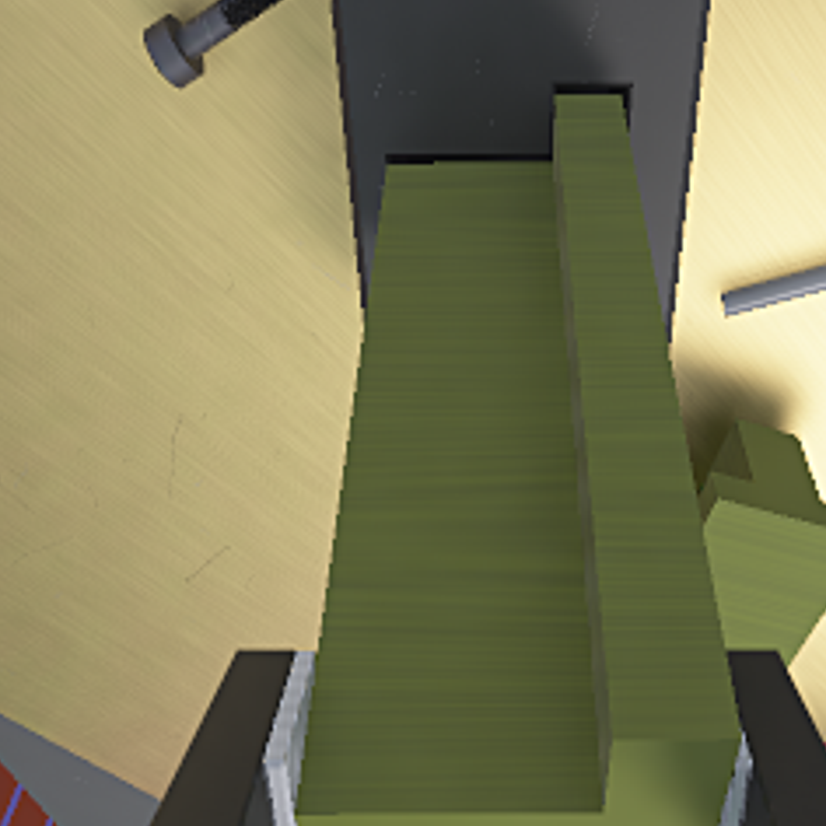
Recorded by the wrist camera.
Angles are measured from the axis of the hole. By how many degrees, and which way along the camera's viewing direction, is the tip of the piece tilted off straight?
5° toward the camera
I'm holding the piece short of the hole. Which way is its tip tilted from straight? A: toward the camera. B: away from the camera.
A
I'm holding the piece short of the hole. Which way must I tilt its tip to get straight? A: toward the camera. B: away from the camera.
B
